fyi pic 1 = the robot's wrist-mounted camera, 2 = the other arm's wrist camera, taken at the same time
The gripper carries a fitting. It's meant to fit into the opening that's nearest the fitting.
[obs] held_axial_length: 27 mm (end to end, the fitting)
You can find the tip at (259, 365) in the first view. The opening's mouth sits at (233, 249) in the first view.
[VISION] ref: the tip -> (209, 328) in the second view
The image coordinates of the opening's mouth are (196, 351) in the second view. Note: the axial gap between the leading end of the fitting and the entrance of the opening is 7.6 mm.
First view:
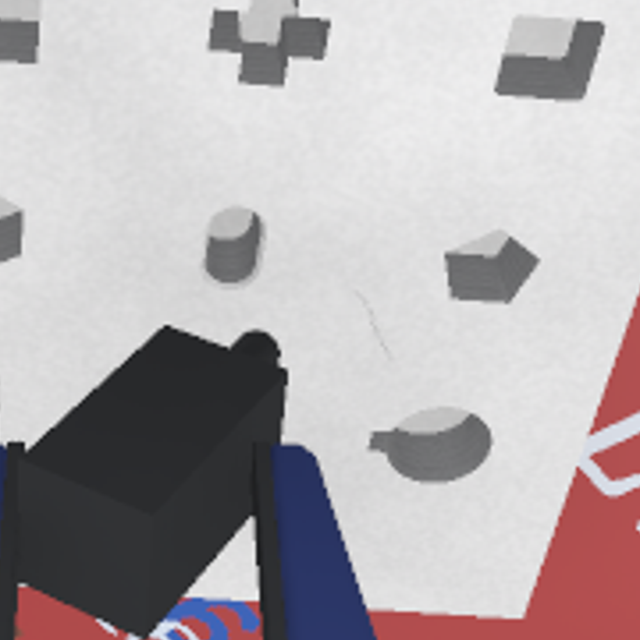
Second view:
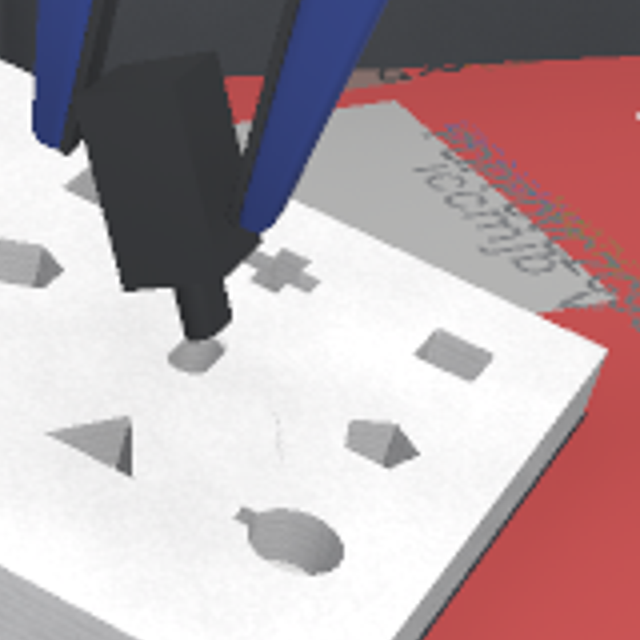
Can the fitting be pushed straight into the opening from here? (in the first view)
Not yet. Tilt the fitting's back end 30° right and 11° farther from the camera, pivoting on its tip. Twist it 5° clockwise, as seen from its back end. Move the fitting 1.3 mm left and 6.4 mm closer to the camera. Then slide it straight in.
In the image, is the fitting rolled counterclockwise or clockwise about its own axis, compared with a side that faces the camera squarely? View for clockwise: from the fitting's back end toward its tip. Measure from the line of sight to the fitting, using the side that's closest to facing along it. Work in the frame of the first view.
counterclockwise
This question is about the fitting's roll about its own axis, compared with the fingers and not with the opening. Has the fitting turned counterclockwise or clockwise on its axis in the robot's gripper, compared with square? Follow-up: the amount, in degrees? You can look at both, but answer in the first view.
clockwise, 3°
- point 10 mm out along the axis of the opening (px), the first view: (239, 326)
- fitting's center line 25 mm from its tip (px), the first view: (95, 535)
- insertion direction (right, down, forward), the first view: [0.00, -0.59, 0.81]
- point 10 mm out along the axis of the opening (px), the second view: (219, 273)
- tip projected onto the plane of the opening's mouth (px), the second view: (192, 387)
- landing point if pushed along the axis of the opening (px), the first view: (254, 307)
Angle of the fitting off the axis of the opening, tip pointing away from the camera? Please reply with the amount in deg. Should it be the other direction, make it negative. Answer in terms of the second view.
-14
